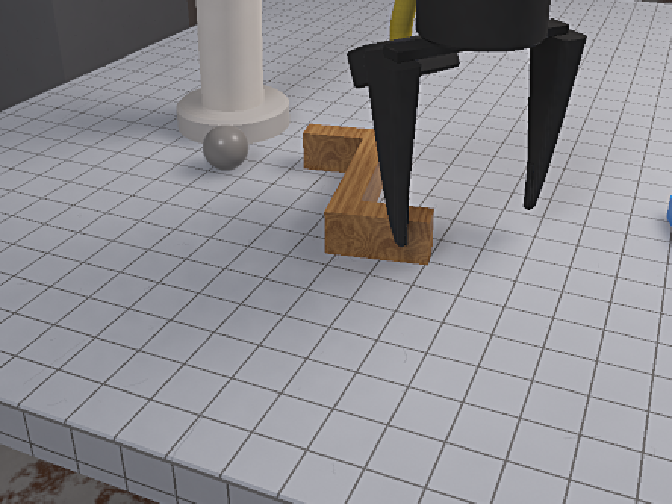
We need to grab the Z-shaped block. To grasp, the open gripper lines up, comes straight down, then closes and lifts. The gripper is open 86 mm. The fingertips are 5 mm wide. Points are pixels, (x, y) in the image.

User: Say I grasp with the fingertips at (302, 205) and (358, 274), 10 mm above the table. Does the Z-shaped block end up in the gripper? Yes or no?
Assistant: No
